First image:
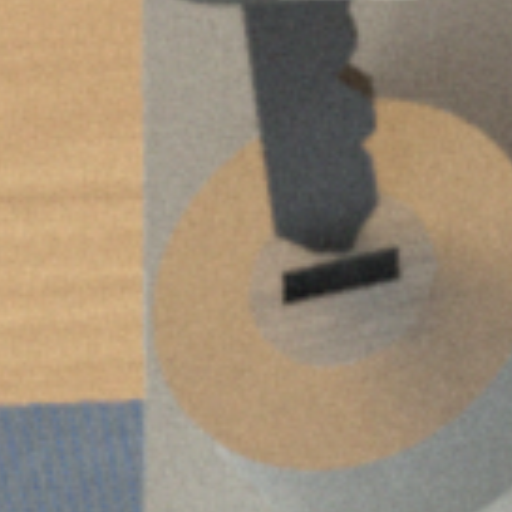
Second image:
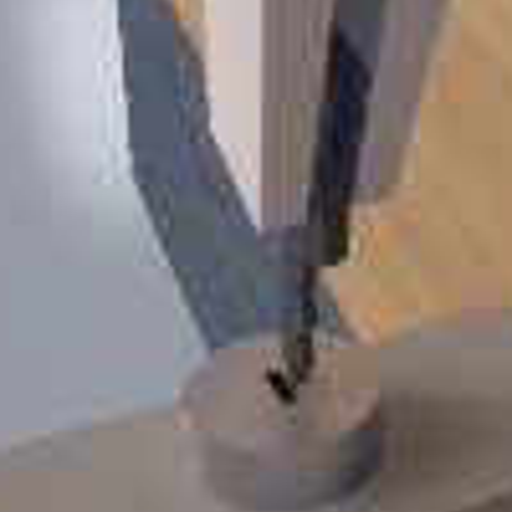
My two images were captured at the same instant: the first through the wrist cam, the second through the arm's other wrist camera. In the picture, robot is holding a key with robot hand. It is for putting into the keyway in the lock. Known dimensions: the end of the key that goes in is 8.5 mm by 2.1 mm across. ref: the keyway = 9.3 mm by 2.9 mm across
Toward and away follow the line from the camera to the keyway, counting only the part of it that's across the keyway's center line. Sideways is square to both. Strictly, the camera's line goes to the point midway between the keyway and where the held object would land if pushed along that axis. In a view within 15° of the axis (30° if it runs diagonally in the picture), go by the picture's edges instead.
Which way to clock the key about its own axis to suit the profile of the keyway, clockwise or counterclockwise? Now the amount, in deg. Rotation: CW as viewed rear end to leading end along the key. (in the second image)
0°

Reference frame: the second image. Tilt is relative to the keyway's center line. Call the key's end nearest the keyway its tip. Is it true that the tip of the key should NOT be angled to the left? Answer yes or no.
yes

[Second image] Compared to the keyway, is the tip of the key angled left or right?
Left.

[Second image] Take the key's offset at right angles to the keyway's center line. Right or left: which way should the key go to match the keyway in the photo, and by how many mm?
Left, 2.5 mm

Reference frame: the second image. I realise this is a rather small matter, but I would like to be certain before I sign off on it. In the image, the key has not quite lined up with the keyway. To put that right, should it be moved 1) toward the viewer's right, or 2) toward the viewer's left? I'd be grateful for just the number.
2

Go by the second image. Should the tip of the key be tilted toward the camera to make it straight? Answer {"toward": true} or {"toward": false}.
{"toward": true}

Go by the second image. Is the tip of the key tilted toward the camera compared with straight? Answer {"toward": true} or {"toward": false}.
{"toward": false}

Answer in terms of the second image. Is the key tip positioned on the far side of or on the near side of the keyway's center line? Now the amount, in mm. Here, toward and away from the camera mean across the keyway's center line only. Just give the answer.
far side, 1.0 mm

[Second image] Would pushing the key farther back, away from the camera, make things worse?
Yes

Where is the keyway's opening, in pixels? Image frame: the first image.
(340, 276)

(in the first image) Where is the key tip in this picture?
(333, 241)

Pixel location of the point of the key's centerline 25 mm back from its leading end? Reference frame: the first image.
(311, 41)

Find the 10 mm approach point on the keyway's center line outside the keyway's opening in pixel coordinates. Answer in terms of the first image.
(291, 209)

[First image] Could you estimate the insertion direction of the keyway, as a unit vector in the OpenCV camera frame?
[0.41, 0.60, 0.69]

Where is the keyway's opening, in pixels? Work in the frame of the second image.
(281, 386)

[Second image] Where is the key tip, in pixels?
(297, 378)

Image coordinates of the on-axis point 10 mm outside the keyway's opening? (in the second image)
(274, 333)

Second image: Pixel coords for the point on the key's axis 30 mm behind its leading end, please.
(303, 240)

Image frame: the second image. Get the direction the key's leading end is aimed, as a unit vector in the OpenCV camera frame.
[0.01, 0.76, 0.64]

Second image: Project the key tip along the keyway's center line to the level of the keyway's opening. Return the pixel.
(297, 381)

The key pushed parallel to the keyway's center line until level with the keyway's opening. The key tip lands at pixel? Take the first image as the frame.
(336, 244)
